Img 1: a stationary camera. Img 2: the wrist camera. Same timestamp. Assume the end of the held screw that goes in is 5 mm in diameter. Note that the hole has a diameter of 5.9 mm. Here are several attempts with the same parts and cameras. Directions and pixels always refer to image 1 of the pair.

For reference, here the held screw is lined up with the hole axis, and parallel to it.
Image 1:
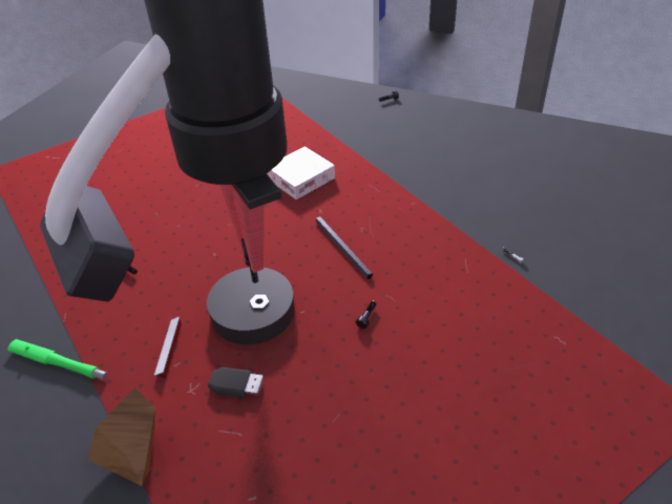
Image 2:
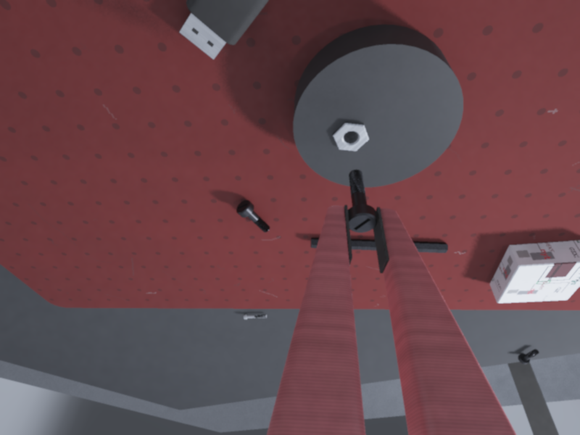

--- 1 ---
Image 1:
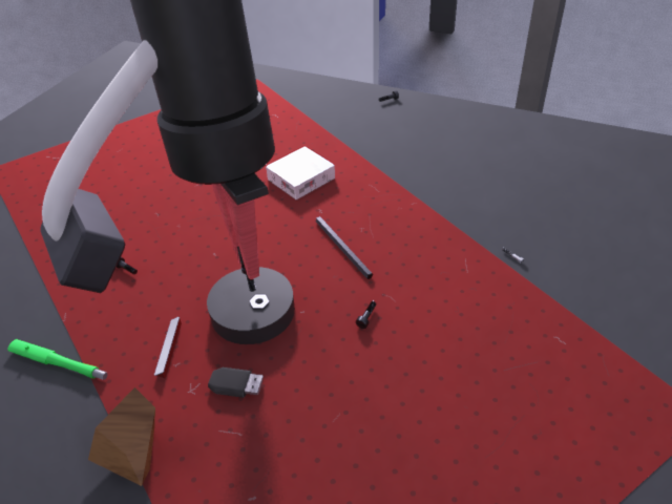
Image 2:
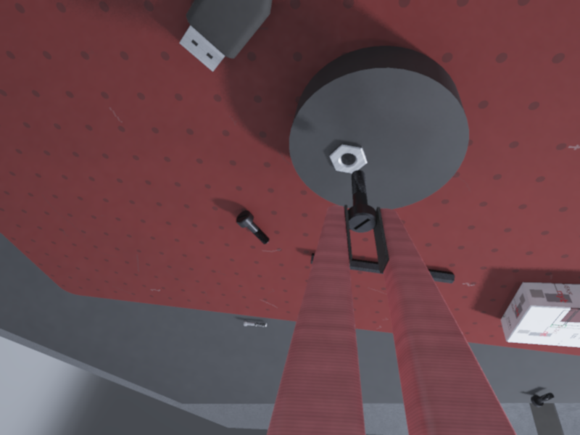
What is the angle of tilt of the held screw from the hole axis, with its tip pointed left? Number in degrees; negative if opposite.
-1
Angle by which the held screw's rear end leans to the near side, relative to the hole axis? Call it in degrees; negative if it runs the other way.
-4
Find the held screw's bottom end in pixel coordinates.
(252, 289)
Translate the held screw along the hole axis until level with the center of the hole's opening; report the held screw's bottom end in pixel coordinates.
(254, 299)

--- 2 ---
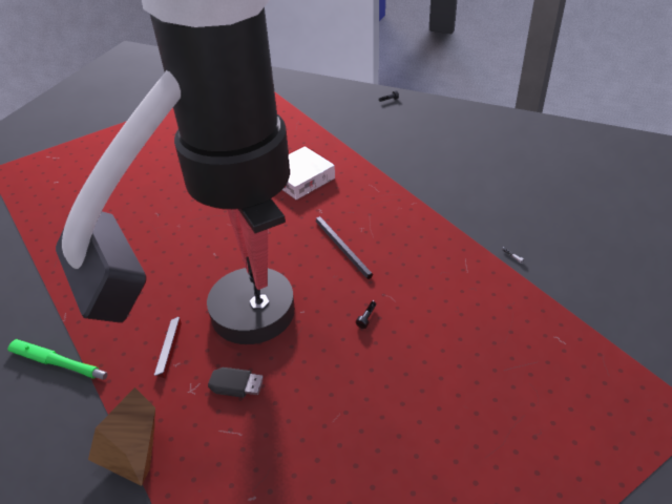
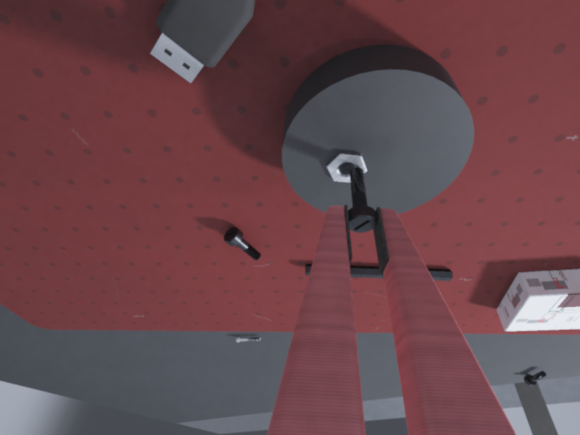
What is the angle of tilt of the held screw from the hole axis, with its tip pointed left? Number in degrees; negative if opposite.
4
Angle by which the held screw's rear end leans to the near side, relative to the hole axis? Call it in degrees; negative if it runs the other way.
-1
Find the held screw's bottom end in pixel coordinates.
(257, 297)
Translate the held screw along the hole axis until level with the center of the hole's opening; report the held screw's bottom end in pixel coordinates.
(257, 297)

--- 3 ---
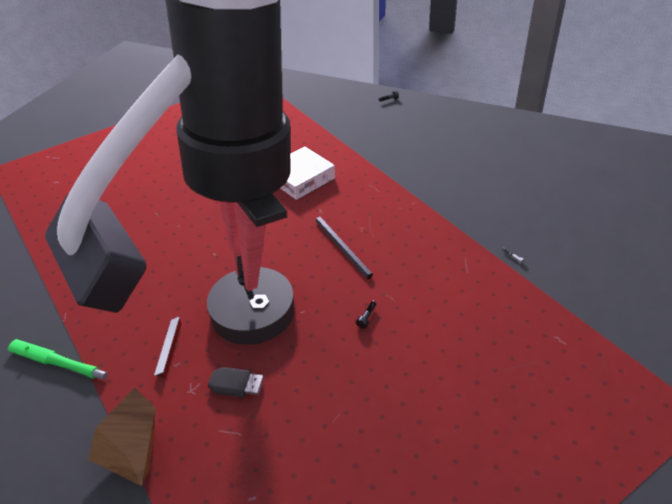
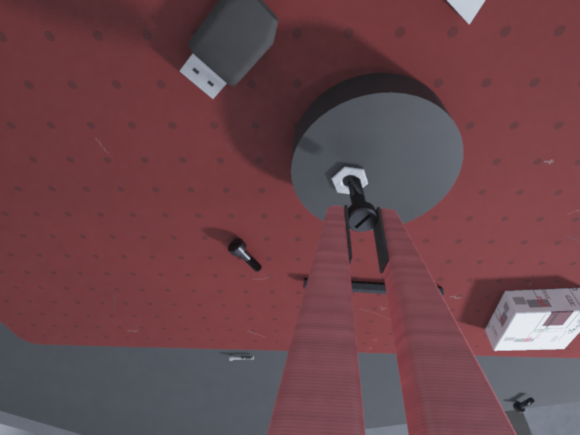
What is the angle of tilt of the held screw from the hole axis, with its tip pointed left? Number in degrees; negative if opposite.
-6
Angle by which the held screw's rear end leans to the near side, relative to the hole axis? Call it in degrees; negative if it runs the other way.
2
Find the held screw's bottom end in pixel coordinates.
(251, 297)
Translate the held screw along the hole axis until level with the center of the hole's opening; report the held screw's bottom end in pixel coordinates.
(252, 303)

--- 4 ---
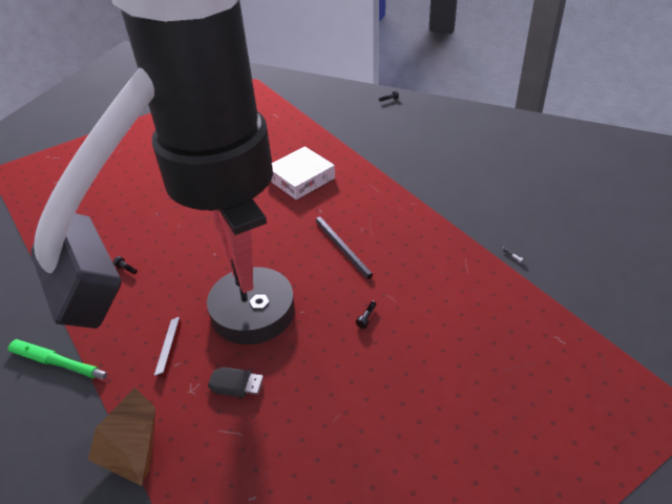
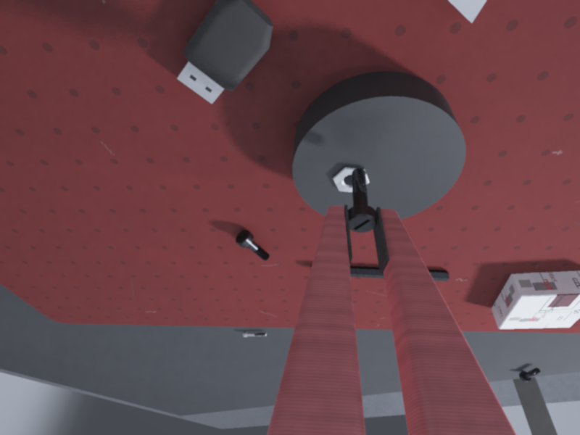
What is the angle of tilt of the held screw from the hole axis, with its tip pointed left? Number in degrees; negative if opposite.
2
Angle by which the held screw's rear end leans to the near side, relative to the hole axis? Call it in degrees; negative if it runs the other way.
1
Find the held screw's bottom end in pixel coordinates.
(244, 300)
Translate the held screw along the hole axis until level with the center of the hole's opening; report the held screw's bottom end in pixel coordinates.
(245, 306)

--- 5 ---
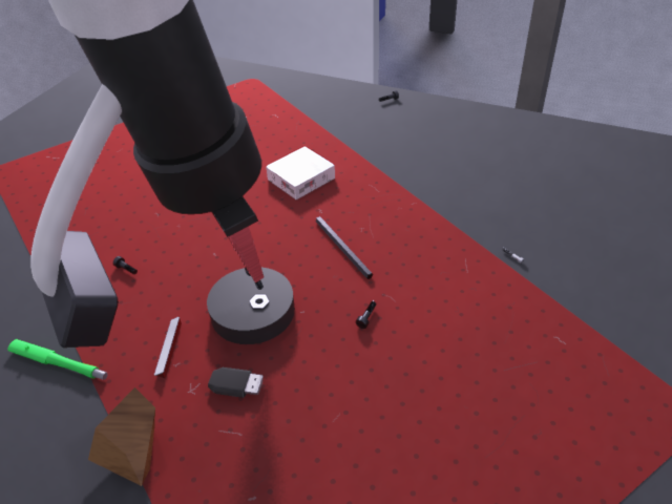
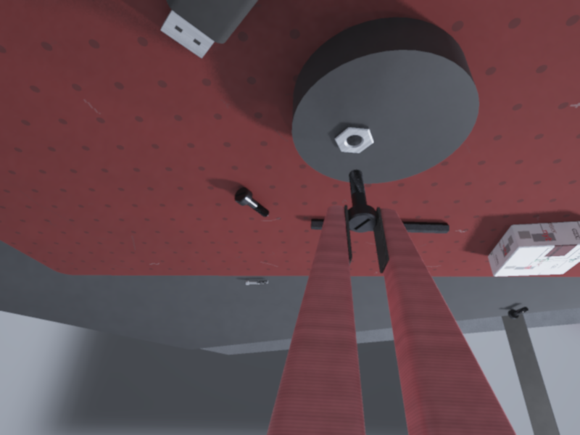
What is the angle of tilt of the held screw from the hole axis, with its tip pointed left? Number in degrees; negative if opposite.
-10
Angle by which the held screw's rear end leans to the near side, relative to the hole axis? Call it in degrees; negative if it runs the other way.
4
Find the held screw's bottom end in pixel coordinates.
(260, 287)
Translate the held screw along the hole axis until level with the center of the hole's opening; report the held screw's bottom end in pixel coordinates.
(262, 299)
